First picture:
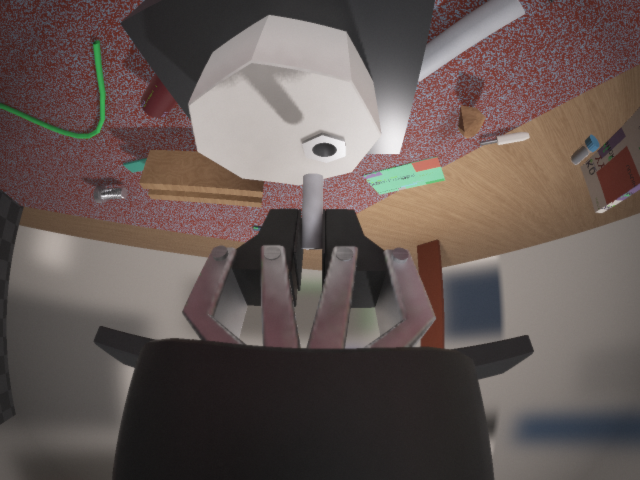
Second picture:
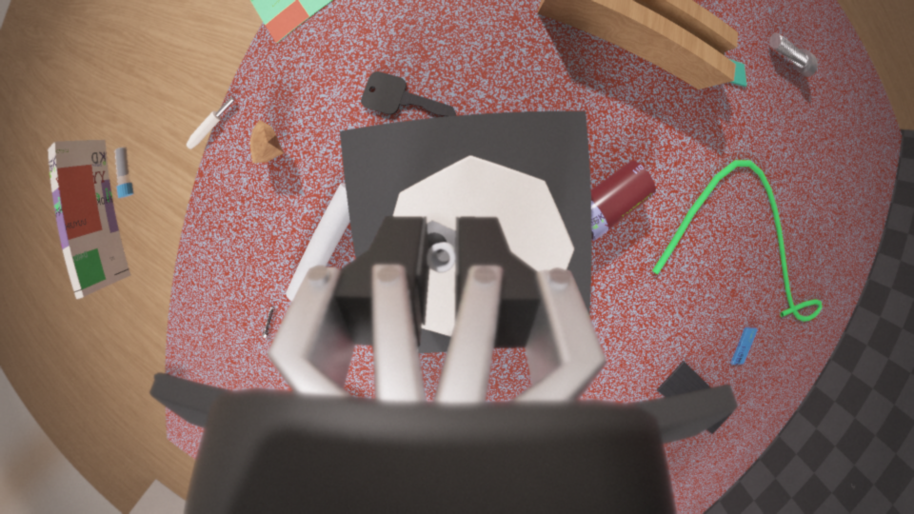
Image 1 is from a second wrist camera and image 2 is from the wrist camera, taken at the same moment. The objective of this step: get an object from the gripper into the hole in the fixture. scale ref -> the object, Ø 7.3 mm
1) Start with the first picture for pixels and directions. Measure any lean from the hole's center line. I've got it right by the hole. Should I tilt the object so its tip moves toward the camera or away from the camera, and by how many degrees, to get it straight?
Tip away from the camera, 11.7°
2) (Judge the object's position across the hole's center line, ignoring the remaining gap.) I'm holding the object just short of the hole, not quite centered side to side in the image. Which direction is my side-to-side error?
Leftward.
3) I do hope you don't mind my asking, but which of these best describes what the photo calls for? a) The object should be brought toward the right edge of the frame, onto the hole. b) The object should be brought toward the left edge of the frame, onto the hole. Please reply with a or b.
a
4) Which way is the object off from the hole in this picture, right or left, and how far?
Left, 3.9 mm
